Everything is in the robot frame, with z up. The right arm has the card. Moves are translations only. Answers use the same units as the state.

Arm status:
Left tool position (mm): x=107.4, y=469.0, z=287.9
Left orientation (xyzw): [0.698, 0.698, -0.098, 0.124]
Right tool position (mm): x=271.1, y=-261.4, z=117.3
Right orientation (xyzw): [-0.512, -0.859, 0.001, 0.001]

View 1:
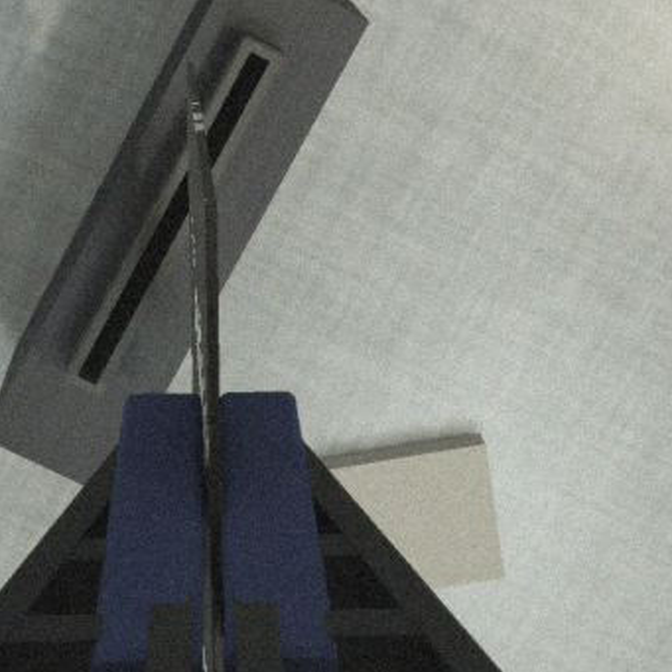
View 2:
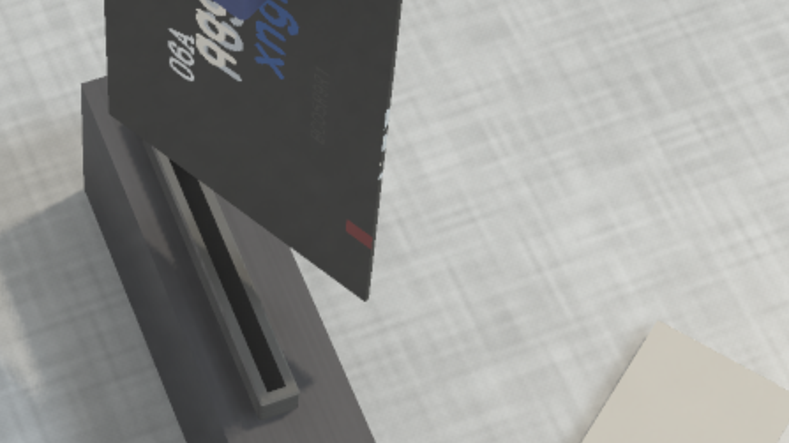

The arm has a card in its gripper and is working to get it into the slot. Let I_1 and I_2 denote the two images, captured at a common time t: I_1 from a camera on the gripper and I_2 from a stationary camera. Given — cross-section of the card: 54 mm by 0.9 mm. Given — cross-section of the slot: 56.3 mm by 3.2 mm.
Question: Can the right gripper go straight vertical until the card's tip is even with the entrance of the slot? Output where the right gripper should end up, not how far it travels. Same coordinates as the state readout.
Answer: x=271.1, y=-261.4, z=107.3
